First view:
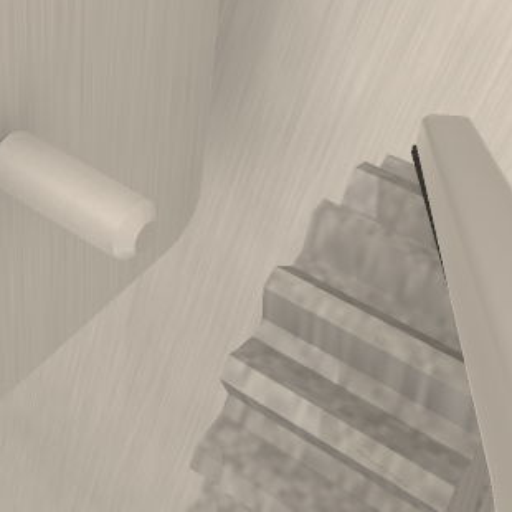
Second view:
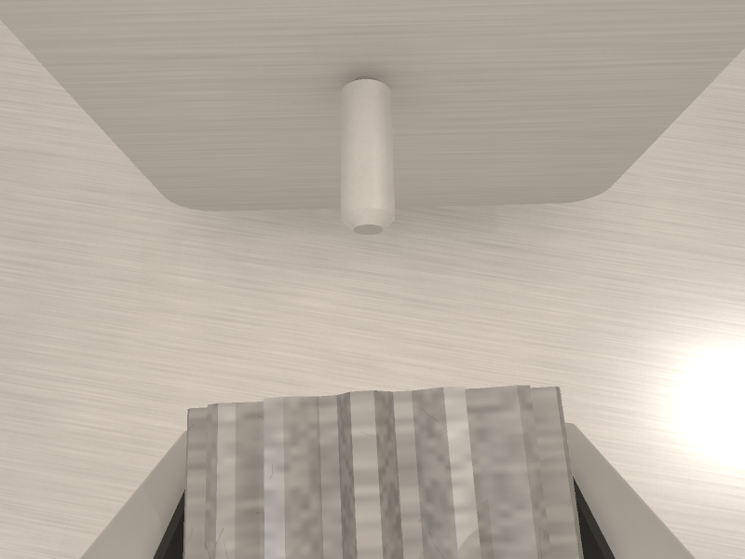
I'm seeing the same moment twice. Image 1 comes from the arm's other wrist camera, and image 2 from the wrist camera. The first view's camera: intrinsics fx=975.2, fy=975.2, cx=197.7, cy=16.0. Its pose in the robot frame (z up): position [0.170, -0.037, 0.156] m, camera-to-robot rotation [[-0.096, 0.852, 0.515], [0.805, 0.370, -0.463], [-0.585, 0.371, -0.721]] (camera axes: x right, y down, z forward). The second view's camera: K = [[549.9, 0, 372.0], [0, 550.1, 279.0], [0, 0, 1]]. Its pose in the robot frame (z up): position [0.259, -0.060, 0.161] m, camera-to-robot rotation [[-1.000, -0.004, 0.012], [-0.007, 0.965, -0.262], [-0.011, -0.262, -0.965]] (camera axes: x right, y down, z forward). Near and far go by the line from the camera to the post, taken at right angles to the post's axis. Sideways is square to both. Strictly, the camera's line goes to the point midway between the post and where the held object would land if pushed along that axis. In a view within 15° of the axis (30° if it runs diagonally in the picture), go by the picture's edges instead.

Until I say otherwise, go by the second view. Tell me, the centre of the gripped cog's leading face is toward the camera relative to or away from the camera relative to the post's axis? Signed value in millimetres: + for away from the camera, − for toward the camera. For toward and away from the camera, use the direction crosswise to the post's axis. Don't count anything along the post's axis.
-4
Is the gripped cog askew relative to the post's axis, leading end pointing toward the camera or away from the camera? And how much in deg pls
0°
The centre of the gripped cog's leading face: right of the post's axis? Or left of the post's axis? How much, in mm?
Right, 1 mm
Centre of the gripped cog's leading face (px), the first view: (310, 357)
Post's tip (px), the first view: (146, 236)
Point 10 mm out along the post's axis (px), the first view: (208, 272)
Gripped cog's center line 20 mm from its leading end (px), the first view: (476, 451)
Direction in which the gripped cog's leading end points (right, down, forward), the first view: [-0.81, -0.31, 0.49]
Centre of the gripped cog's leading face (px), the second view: (375, 401)
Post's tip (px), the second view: (368, 229)
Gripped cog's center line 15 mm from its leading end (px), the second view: (381, 516)
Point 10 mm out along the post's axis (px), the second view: (369, 290)
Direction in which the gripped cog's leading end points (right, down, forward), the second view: [-0.06, -0.96, 0.26]
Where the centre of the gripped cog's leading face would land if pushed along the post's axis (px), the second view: (371, 221)
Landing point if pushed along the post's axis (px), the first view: (127, 249)
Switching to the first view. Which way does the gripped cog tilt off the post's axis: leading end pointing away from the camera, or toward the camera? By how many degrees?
Away, 1°
